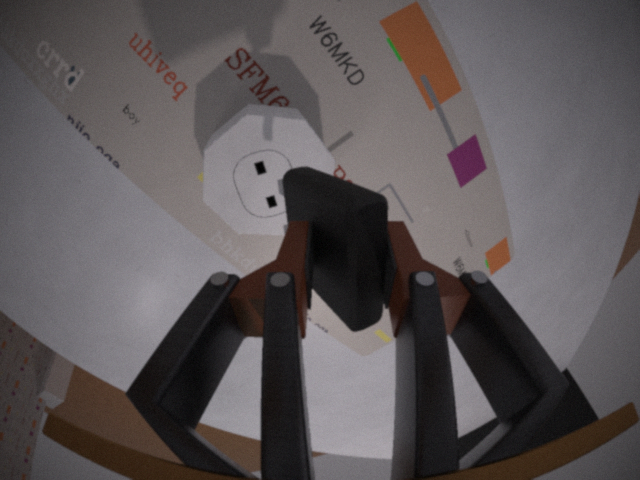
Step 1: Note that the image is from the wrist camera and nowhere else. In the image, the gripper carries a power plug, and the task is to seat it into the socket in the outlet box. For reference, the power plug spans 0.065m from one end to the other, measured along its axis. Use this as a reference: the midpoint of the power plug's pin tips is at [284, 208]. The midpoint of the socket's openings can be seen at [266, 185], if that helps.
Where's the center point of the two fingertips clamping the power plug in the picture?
[346, 242]
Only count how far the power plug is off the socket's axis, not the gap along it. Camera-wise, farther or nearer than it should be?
Nearer
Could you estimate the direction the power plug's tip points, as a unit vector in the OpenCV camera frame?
[-0.47, -0.38, 0.80]
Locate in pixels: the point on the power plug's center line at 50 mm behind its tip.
[343, 252]
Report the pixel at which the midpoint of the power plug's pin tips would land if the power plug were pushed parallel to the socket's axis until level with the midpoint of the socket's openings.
[279, 179]
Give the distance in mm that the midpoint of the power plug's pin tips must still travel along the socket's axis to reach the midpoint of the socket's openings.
33.4 mm
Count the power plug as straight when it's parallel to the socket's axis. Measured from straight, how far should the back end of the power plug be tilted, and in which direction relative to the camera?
9°, away from the camera
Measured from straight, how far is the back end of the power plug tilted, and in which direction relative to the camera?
9°, toward the camera
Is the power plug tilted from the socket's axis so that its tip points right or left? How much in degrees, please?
Left, 17°
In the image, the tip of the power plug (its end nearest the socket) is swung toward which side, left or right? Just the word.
left
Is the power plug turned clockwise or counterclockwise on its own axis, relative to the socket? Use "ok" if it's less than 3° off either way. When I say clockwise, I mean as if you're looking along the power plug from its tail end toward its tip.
Clockwise
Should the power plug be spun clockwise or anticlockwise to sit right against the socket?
anticlockwise
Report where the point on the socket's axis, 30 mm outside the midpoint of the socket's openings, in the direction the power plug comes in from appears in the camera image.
[268, 211]
